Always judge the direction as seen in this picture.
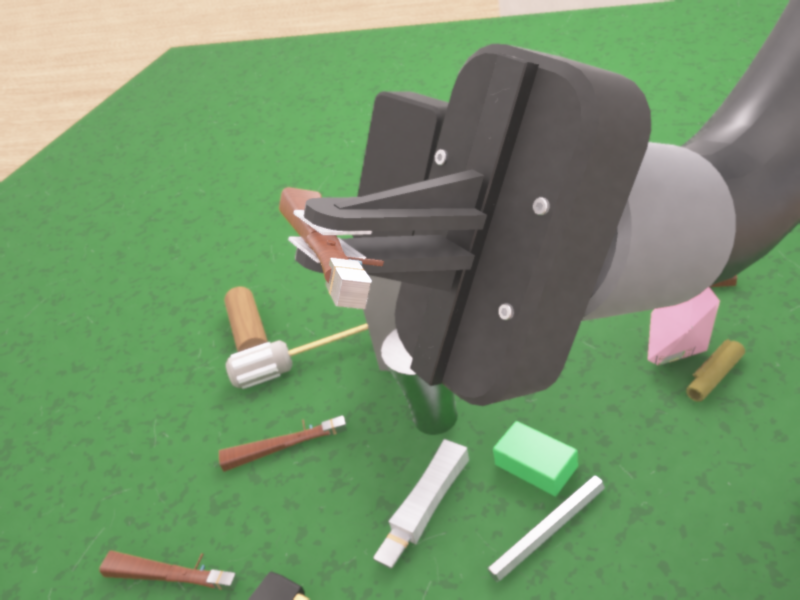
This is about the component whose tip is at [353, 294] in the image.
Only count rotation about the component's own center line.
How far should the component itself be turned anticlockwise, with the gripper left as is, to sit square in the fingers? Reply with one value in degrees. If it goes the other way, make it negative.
0
